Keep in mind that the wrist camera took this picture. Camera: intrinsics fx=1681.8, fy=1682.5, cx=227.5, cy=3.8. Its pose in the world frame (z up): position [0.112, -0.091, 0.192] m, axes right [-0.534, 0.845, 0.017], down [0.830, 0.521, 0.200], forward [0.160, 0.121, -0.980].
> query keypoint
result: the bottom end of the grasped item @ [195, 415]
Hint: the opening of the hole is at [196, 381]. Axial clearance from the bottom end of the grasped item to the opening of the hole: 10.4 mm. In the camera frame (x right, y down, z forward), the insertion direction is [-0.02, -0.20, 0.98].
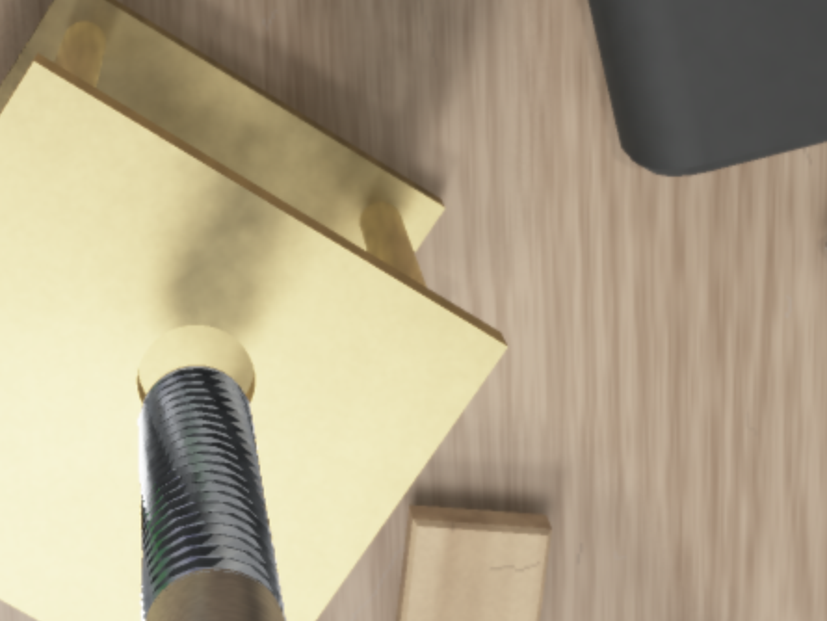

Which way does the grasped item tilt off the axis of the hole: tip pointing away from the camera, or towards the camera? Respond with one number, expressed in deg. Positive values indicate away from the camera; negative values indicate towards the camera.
1
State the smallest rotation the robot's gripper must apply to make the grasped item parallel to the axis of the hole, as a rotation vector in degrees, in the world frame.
[2, 2, 0]
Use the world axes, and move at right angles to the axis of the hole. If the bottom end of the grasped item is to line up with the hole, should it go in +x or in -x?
+x
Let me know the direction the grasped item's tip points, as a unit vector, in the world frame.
[0.03, -0.03, -1.00]
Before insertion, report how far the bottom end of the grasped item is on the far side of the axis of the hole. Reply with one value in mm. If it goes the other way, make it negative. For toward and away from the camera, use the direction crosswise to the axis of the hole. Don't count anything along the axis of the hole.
-1.5
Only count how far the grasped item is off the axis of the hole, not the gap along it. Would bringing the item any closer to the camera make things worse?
Yes
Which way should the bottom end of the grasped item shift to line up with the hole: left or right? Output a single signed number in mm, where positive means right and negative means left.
0.1
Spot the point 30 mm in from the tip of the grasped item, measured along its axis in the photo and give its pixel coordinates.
[211, 597]
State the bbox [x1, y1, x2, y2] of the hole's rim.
[137, 325, 255, 436]
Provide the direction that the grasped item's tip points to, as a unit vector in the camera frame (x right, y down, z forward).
[-0.06, -0.19, 0.98]
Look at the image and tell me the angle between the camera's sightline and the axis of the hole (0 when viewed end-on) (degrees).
24°
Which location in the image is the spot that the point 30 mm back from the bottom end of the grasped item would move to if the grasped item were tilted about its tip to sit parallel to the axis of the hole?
[194, 602]
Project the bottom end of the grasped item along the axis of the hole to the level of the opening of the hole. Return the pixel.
[195, 366]
